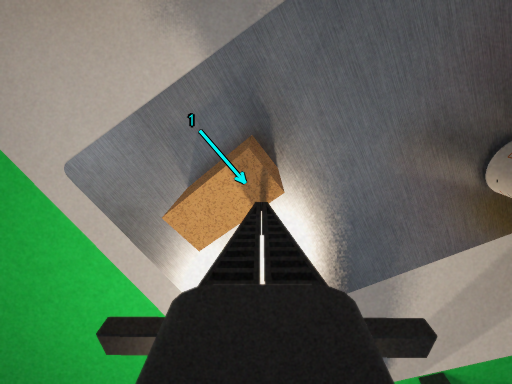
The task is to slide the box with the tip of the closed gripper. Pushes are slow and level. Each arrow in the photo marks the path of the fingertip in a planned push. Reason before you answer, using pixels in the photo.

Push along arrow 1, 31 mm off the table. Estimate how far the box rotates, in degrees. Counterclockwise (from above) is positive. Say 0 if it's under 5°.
Center of mass: [227, 189]
Path: [200, 131] to [244, 181]
Looking along the push, its line passes 16 mm left of the center of mass.
Pushing on the left turns it clockwise.
Answer: -37
